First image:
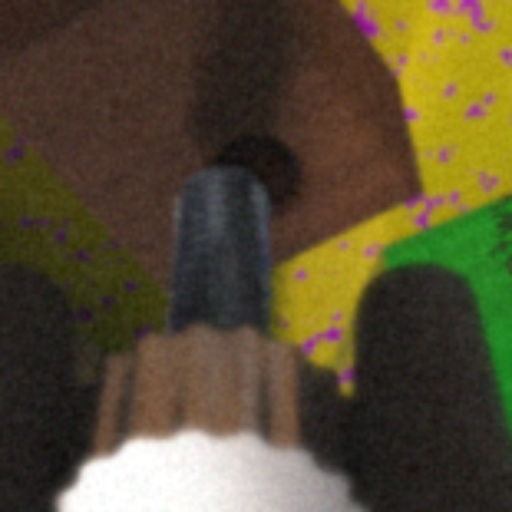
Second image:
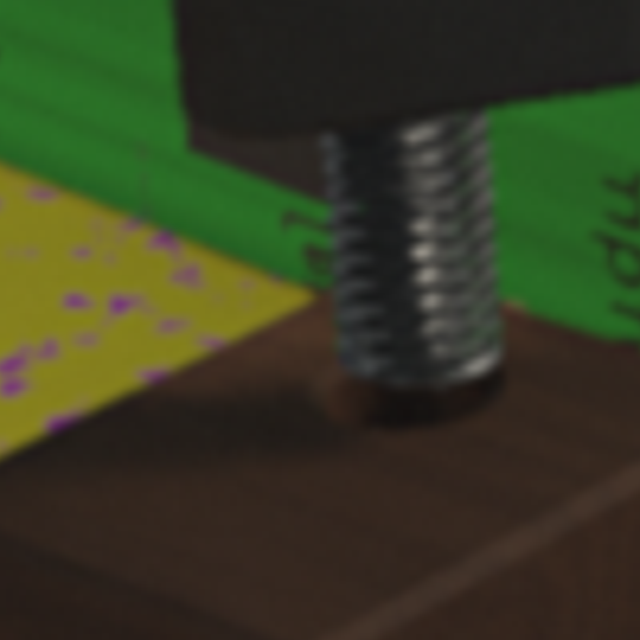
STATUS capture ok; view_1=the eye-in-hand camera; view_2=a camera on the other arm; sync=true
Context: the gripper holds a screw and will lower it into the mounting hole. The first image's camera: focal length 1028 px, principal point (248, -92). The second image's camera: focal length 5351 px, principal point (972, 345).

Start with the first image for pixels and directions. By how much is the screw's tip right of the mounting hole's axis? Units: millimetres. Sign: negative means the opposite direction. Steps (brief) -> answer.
Tip at (222, 201), mounting hole at (256, 177)
Gap along the axis ≈ 3.0 mm
Pushed straight in, it lands at (223, 178)
Its miss has a component of 33.2 px left
Scale that way ≈ 11.29 px/mm
Offset = 33.2 / 11.29 = 2.9 mm
So: -2.9

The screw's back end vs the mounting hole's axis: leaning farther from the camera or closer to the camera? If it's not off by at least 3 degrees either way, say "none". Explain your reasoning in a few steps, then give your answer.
Tip at (222, 201)
20 mm back along its center line: (215, 400)
If it were straight, that would be at (215, 400)
The difference has a component of 0.0 px farther from the camera
At about 10.3 px/mm, that's 0.0 / 10.3 = 0.0 mm
Its back end leans asin(0.0 / 20) = 0° that way
So: none
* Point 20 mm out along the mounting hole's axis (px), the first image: (258, 363)
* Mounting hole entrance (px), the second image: (408, 386)
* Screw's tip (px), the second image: (420, 355)
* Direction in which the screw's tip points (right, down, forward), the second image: [0.02, 0.90, 0.44]
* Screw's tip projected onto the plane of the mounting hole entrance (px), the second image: (424, 411)
